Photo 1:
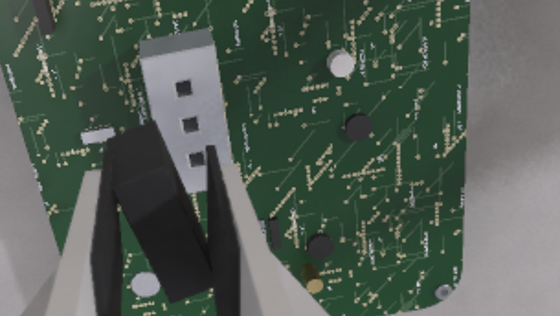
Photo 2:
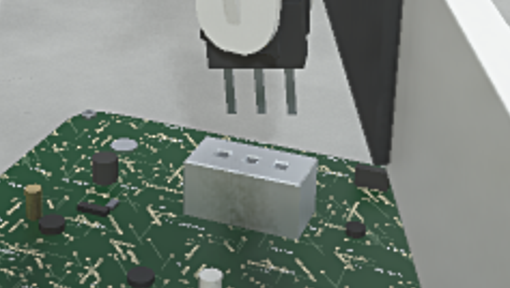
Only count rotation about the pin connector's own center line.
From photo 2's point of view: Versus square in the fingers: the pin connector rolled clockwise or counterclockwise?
counterclockwise
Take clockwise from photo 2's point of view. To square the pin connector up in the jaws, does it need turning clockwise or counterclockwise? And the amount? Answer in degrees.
clockwise, 19°
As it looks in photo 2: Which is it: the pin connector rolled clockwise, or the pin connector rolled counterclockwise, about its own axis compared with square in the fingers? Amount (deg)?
counterclockwise, 19°
